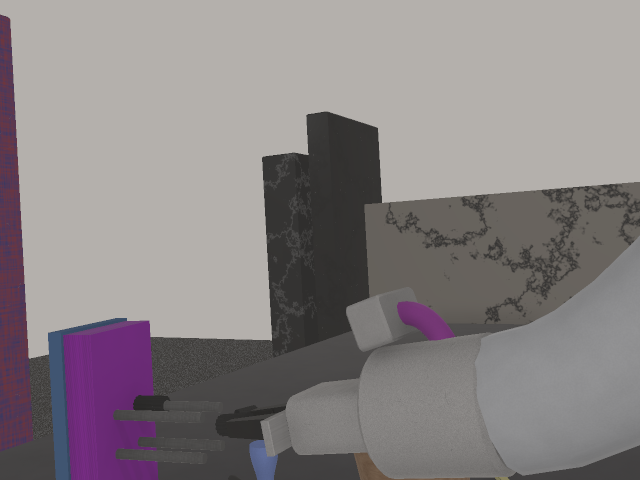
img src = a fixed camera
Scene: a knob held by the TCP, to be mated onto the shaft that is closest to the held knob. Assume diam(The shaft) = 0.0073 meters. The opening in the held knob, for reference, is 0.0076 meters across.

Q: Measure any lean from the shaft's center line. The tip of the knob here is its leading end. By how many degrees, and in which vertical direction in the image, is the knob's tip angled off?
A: 5° down

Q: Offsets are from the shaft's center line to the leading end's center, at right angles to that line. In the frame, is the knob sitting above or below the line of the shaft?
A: Below

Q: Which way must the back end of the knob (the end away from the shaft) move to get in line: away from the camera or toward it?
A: Away from the camera

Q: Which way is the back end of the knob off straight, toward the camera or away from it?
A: Toward the camera, by 16°.

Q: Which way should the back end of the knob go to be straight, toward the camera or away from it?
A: Away from the camera, by 16°.
